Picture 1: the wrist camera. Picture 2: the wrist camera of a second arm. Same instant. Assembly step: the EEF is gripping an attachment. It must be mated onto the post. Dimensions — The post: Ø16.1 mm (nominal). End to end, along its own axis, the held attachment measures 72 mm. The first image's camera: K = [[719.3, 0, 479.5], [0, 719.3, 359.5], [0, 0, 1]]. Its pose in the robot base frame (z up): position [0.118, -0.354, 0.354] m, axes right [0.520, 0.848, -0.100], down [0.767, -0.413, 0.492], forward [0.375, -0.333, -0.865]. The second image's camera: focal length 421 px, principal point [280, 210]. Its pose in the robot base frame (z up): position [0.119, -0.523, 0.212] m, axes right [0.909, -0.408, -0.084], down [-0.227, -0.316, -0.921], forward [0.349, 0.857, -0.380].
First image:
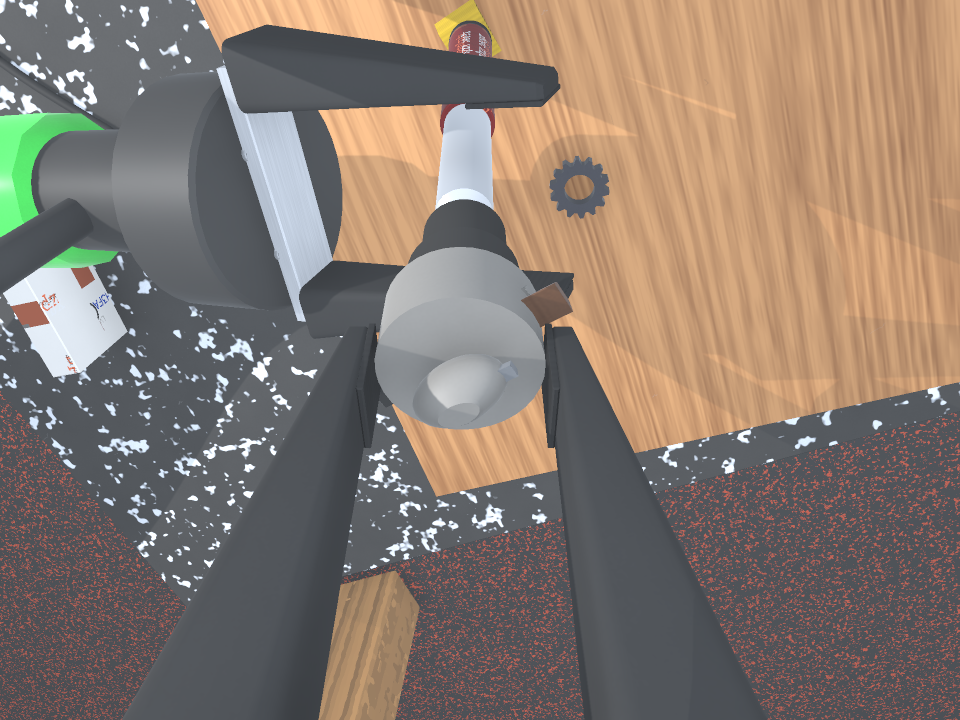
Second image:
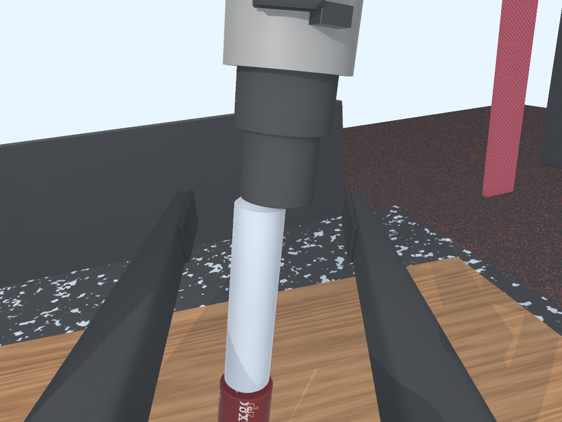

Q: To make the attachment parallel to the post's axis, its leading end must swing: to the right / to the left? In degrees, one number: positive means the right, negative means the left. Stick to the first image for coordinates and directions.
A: 0
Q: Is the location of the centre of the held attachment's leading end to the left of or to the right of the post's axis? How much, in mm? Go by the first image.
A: right, 0.3 mm
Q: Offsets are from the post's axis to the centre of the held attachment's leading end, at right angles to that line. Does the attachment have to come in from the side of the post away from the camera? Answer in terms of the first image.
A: Yes
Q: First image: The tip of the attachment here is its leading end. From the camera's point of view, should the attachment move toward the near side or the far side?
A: Toward the near side.
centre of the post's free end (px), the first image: [464, 219]
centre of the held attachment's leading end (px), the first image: [464, 236]
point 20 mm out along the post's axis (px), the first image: [462, 257]
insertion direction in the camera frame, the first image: [0.00, -0.63, 0.78]
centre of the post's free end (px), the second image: [260, 198]
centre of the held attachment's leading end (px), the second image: [276, 197]
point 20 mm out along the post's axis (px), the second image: [265, 133]
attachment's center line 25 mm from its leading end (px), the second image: [284, 114]
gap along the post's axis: 0.8 mm
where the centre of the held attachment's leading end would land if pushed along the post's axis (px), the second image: [276, 200]
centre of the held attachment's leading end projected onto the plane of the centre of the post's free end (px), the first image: [464, 235]
